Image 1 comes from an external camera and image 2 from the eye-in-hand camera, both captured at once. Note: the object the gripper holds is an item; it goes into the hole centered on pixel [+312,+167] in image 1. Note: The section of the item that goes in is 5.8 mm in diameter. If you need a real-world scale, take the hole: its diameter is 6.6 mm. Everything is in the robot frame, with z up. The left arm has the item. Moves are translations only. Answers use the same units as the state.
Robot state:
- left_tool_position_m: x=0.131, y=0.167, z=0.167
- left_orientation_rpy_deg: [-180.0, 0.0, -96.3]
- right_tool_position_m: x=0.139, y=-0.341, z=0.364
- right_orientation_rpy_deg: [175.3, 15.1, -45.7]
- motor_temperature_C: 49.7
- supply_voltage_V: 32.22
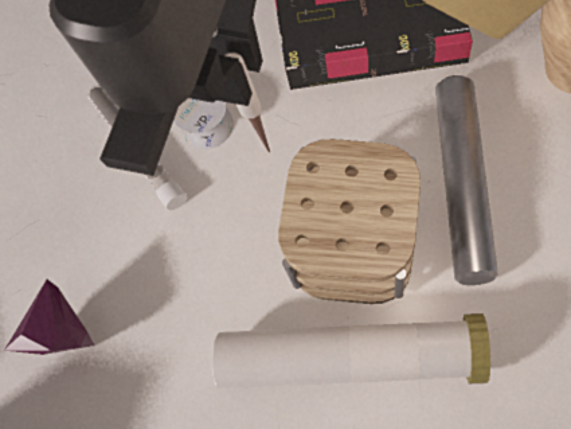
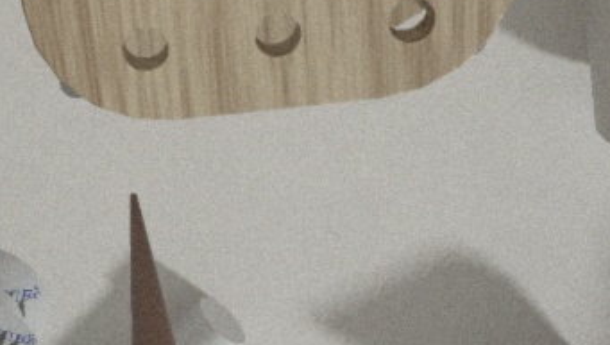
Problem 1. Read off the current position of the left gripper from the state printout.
x=0.131, y=0.167, z=0.167

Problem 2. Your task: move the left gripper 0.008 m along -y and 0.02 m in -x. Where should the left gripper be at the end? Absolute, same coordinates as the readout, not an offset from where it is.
x=0.111, y=0.159, z=0.167

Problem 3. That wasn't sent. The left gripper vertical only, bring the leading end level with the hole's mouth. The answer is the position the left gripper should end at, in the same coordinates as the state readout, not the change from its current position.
x=0.131, y=0.167, z=0.163
